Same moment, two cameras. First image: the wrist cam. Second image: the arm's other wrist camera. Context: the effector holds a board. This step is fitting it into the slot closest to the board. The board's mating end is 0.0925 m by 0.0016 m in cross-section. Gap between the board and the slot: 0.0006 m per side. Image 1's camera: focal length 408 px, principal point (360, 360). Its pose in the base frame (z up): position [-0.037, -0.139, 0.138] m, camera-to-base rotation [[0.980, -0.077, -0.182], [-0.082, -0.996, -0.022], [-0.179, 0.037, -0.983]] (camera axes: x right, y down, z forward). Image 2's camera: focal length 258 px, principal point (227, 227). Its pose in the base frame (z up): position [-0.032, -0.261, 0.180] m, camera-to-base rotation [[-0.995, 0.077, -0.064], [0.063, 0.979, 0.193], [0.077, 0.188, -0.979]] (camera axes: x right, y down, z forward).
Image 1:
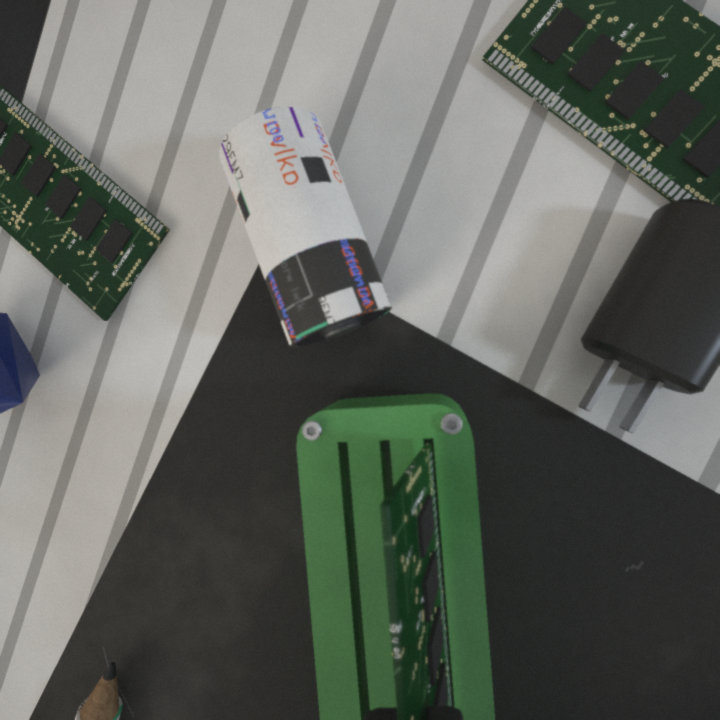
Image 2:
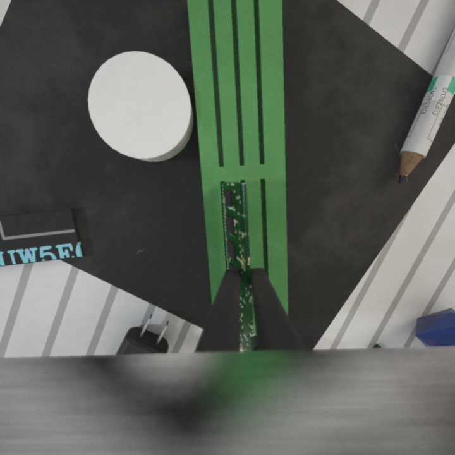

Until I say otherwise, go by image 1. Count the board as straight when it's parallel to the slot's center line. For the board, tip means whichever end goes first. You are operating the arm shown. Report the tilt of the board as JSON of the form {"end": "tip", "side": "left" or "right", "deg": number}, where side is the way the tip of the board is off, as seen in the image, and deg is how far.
{"end": "tip", "side": "right", "deg": 9}

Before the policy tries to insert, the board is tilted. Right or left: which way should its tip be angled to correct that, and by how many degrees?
Left, 9 degrees

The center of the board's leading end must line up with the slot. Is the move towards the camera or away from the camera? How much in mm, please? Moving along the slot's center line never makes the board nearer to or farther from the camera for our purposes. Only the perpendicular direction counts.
towards, 0.2 mm

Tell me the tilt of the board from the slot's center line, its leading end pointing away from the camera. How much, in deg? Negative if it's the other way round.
0

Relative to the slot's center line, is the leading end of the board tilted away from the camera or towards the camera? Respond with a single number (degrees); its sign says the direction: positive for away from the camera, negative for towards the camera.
0
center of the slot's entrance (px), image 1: (441, 606)
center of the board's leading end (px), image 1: (441, 612)
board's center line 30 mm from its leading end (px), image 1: (420, 706)
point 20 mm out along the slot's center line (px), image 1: (442, 661)
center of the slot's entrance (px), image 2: (227, 257)
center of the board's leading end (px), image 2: (227, 258)
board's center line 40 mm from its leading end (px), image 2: (247, 282)
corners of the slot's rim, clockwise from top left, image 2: (220, 183), (225, 183), (234, 323), (229, 323)
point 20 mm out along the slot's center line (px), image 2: (230, 268)
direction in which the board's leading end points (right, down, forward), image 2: [-0.23, -0.17, 0.96]
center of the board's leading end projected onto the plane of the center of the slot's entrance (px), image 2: (227, 257)
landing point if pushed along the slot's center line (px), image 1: (441, 607)
